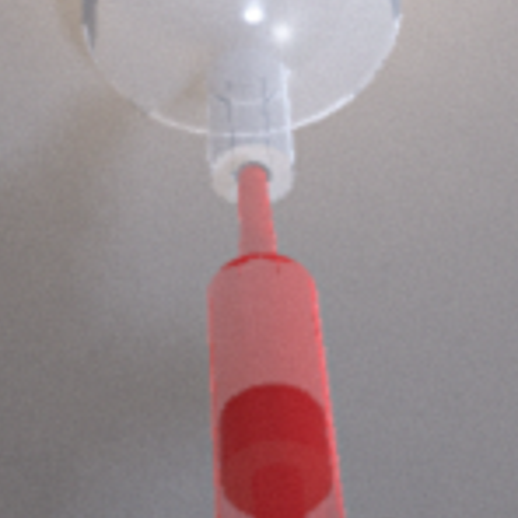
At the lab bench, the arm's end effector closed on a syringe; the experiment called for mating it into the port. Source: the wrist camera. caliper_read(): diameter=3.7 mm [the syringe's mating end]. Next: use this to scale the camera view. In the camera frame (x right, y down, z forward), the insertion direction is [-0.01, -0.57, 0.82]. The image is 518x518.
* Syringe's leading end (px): x=251, y=177
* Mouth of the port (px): x=252, y=175
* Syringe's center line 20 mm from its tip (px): x=263, y=315
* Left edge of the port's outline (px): x=233, y=176
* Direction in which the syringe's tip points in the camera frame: [0.00, -0.44, 0.90]
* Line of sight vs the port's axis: 46.1°
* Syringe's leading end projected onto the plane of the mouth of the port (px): x=249, y=146
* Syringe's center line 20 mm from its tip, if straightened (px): x=263, y=337
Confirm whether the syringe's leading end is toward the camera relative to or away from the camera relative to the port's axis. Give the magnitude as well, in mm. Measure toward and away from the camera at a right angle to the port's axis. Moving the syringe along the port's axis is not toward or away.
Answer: Toward, 4 mm
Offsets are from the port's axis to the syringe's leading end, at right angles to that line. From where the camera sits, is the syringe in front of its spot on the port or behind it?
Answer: in front
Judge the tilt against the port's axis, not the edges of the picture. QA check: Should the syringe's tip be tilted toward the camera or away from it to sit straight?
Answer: The tip should be tilted 8.1° toward the camera.
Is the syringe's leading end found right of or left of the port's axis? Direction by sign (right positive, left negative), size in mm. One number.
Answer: 0
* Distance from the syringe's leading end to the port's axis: 4 mm
